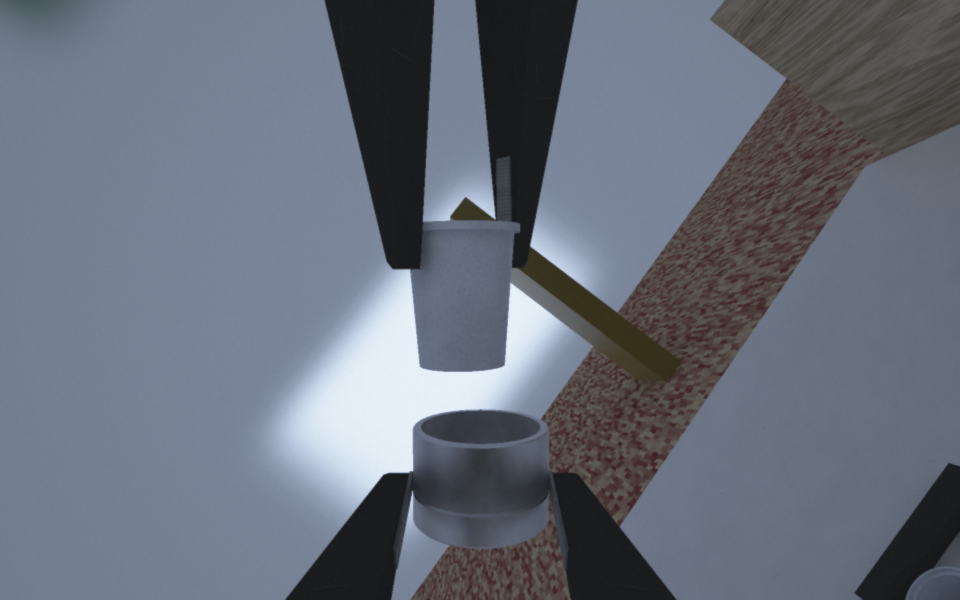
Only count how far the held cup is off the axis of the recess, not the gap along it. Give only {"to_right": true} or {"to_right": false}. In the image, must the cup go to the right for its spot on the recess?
{"to_right": true}
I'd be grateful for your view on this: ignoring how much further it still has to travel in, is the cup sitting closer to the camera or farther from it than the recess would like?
farther
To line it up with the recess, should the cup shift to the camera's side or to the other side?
the camera's side
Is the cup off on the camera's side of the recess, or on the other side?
the other side
